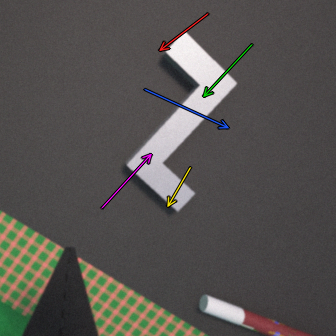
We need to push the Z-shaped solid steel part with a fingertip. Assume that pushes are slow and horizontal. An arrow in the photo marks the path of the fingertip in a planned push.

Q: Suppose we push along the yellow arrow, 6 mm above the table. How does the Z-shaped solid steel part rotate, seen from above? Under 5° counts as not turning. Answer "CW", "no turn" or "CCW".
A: CW
